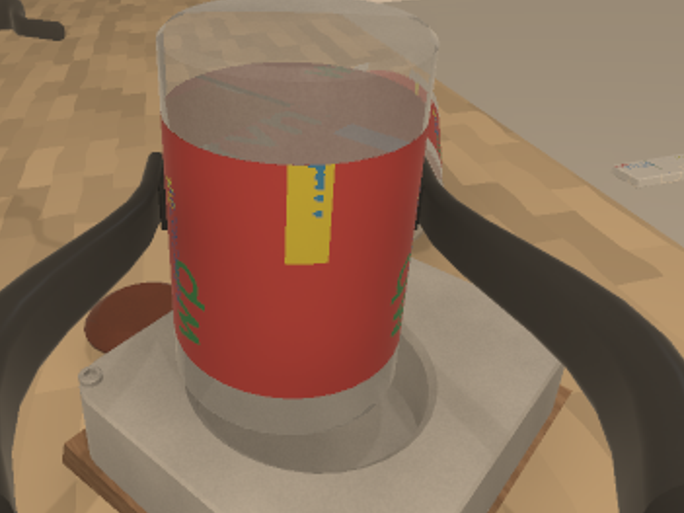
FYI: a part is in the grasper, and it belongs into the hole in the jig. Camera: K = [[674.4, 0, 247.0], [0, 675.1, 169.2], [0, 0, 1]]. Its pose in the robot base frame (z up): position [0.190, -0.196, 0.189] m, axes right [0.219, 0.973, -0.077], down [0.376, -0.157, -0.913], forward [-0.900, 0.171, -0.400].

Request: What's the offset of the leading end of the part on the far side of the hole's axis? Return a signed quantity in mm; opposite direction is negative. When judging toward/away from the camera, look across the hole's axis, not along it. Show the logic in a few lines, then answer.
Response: Leading end at (285, 352), hole at (308, 365)
Gap along the axis ≈ 0.1 mm
Pushed straight in, it lands at (285, 352)
Its miss has a component of 11.2 px farther from the camera
Scale that way ≈ 2.55 px/mm
Offset = 11.2 / 2.55 = 4.4 mm
=> 4.4

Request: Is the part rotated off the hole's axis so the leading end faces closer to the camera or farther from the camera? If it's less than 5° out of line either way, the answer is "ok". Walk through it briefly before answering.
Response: If it were straight, the part would be seen about 47° from end-on
It's seen about 47° from end-on
Its tail end leans 47 - 47 = 0°
=> ok

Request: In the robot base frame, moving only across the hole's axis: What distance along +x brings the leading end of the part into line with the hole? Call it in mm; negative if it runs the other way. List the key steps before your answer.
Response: Move right ≈ 6.7 mm, along [0.31, 0.95, -0.08]
Move farther from the camera ≈ -4.4 mm, along [-0.95, 0.32, 0.06]
x: 6.7 × 0.31 + -4.4 × -0.95 = 6.3 mm
=> 6.3

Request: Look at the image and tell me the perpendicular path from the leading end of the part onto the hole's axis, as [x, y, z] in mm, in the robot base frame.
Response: [6.3, 5.0, -0.8]

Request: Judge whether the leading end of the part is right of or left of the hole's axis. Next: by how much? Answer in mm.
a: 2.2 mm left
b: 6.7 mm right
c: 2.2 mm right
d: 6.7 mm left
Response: d

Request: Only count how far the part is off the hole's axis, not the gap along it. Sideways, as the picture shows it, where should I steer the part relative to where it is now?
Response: Further right

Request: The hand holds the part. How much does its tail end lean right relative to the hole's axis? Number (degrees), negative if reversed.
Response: 0

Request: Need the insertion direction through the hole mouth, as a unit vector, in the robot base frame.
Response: [-0.08, -0.06, -0.99]

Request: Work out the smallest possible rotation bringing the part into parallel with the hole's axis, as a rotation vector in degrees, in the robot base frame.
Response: [0, 0, 0]

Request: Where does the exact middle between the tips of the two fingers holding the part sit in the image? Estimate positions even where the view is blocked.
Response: (286, 169)

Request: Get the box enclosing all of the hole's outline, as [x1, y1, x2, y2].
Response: [191, 292, 428, 465]

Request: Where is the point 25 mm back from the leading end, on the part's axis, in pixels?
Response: (287, 280)

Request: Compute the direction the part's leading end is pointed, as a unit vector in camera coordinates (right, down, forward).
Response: [0.00, 0.89, 0.46]

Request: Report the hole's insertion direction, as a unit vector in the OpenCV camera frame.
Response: [0.00, 0.89, 0.46]

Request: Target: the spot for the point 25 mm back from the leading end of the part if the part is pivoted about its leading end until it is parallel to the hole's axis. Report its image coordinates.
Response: (287, 280)
